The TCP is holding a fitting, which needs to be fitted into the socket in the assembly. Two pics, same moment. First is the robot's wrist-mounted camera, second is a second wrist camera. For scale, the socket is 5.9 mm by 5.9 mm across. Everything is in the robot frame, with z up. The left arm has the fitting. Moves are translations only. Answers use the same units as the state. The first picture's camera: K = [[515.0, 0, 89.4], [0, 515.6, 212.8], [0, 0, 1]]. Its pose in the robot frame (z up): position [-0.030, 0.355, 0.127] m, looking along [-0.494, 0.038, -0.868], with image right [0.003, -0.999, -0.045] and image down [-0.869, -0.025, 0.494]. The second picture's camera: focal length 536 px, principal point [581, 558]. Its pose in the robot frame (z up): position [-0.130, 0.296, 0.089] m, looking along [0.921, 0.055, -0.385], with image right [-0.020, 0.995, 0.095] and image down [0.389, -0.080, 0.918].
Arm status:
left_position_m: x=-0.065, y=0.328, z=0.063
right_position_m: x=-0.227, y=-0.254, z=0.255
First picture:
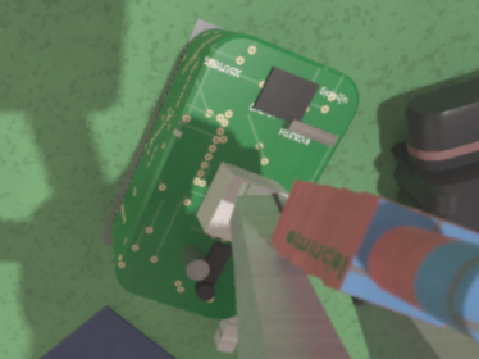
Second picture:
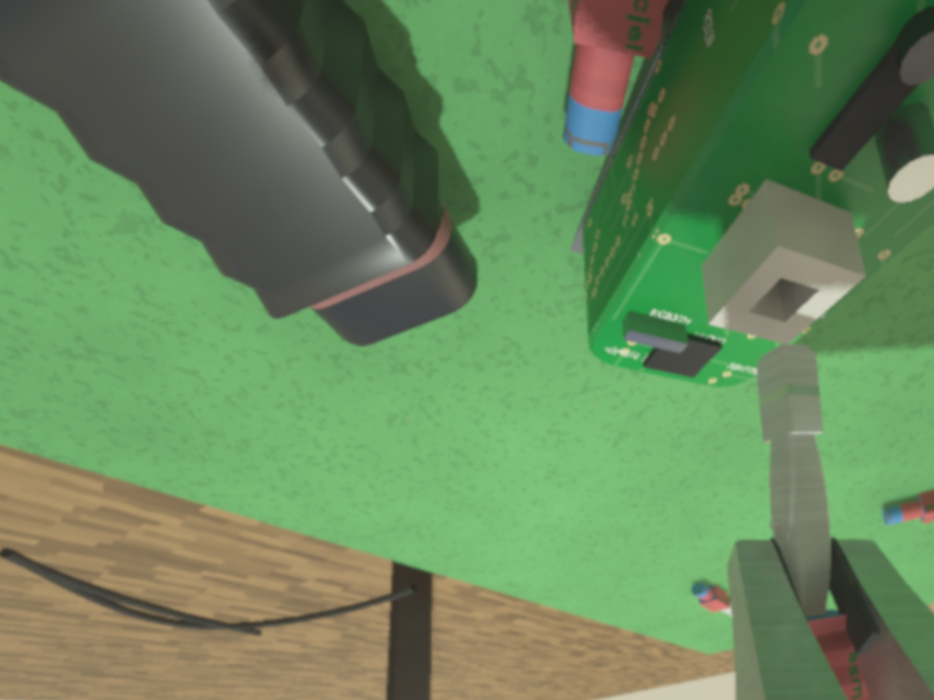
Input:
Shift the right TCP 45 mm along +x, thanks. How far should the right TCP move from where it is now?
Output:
x=0.045, y=0.000, z=0.000
